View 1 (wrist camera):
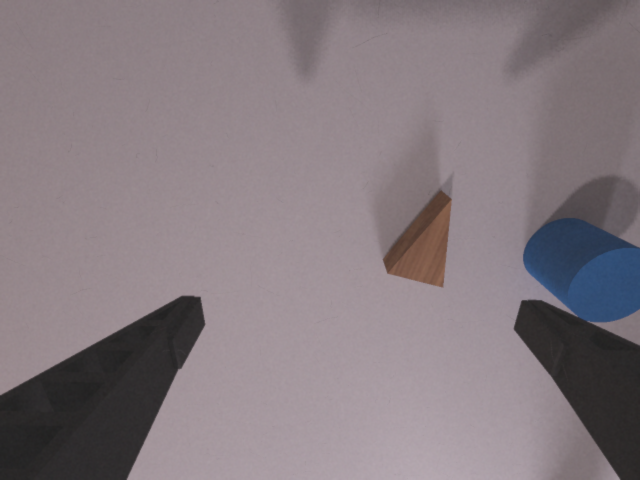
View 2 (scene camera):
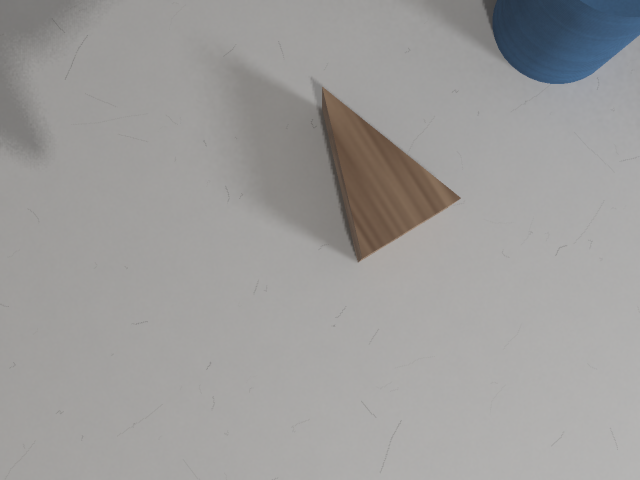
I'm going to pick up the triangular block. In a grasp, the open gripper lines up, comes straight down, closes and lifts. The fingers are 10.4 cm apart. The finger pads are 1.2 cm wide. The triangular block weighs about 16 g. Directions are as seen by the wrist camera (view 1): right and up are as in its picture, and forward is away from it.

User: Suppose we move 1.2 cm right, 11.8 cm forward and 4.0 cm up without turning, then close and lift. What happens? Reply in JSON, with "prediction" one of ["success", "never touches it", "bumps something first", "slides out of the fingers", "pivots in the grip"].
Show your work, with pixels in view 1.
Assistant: Open fingertips: (280, 216) and (431, 217)
Their height above the table: 0.3 cm
Way in: a finger hits the triangular block at (443, 219).
Answer: {"prediction": "bumps something first"}

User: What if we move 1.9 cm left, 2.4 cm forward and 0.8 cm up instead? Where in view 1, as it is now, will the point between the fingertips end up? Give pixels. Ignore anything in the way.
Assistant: (304, 279)

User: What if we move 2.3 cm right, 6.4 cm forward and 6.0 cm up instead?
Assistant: (387, 171)
